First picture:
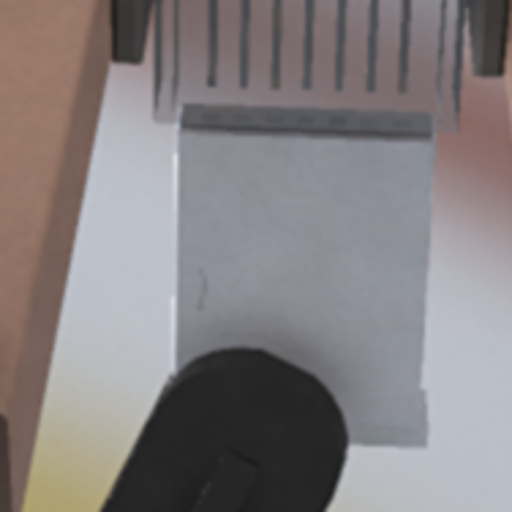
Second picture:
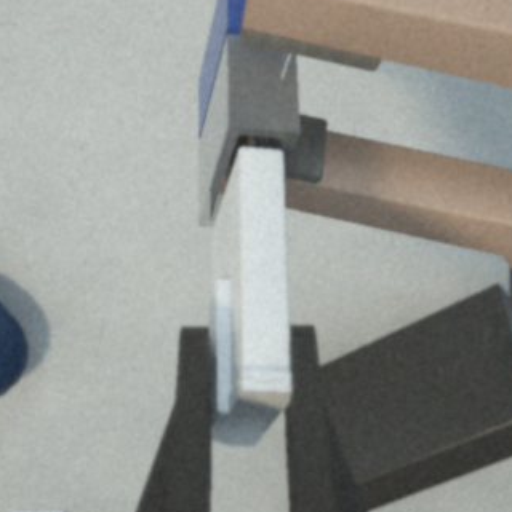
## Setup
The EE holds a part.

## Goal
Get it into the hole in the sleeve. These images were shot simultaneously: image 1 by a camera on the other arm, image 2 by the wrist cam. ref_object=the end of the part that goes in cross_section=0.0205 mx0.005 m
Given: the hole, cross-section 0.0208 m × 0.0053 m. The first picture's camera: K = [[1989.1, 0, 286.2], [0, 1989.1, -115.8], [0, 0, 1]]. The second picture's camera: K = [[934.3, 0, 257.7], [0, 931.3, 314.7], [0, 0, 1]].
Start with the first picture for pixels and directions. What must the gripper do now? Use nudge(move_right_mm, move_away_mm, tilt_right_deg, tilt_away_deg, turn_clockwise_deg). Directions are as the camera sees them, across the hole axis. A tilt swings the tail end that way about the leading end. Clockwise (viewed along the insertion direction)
nudge(0.0, 0.0, 0, 0, 0)
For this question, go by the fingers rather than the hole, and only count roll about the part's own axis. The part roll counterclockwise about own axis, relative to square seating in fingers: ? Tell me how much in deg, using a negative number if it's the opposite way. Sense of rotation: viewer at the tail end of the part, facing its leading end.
-11
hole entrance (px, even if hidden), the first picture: (306, 105)
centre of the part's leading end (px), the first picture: (306, 120)
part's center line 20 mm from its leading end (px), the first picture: (298, 337)
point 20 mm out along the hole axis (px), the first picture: (299, 323)
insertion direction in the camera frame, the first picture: [0.03, -0.94, -0.34]
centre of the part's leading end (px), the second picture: (244, 192)
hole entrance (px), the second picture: (244, 183)
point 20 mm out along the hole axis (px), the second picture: (247, 337)
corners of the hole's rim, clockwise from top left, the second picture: (238, 134), (285, 138), (250, 225), (209, 222)
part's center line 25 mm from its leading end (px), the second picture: (248, 390)
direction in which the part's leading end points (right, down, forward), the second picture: [-0.02, -0.93, 0.38]
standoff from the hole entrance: 1.3 mm
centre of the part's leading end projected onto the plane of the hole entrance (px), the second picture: (244, 183)
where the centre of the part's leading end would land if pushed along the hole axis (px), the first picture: (306, 105)
